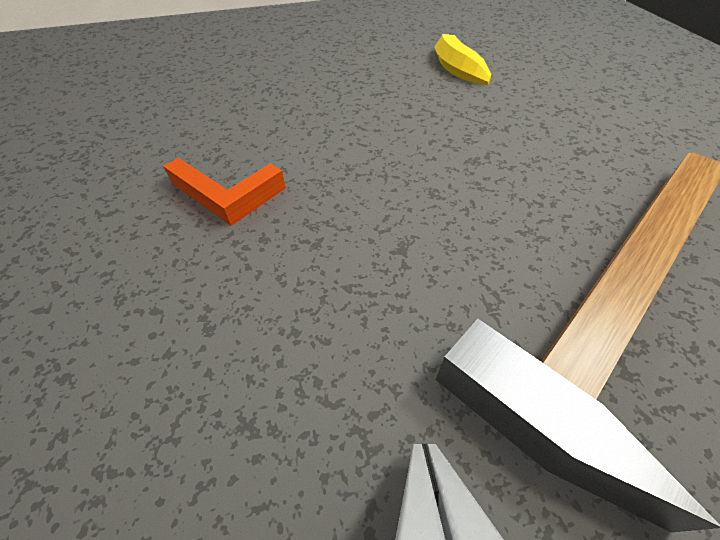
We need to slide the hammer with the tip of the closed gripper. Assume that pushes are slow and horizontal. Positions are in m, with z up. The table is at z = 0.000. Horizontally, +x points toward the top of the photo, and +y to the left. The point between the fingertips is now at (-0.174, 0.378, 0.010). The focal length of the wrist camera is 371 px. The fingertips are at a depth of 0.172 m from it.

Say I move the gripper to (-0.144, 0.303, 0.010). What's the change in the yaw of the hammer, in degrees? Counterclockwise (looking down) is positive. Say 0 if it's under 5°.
0
